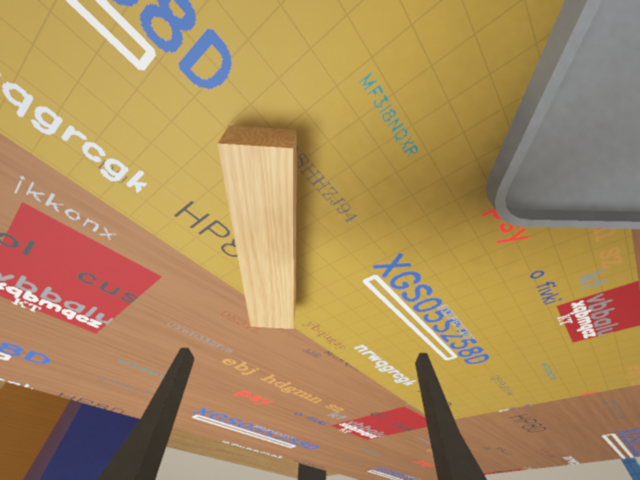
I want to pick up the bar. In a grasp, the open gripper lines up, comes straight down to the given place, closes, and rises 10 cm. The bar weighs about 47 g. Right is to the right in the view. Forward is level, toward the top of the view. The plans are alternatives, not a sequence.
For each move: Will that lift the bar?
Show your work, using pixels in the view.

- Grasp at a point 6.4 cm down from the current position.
Open fingertips: [228, 247] and [393, 249]
Their height above the table: 1.0 cm
Way in: clear.
The fingers overlap it by 0.9 cm from their tips.
Width at the pads: 3.0 cm
Once gripped, the pads press on it head-on.
Weight: about 47 g
Center of mass: [268, 250], 0.2 cm horizontally from the middle of where it's gripped
The pads can hold that.
Answer: Yes.

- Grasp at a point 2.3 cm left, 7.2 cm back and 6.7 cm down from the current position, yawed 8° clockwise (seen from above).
Open fingertips: [217, 308] and [344, 321]
Their height above the table: 0.7 cm
Way in: clear.
The fingers overlap it by 1.2 cm from their tips.
Width at the pads: 3.0 cm
Once gripped, the pads press on it head-on.
Weight: about 47 g
Center of mass: [268, 250], 6.8 cm horizontally from the middle of where it's gripped
The pads can hold that.
Answer: Yes.

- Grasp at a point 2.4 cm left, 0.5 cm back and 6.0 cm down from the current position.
Open fingertips: [188, 256] and [351, 259]
Their height above the table: 1.3 cm
Way in: clear.
The fingers overlap it by 0.5 cm from their tips.
Width at the pads: 3.0 cm
Once gripped, the pads press on it head-on.
Weight: about 47 g
Center of mass: [268, 250], 0.2 cm horizontally from the middle of where it's gripped
The pads can hold that.
Answer: Yes.
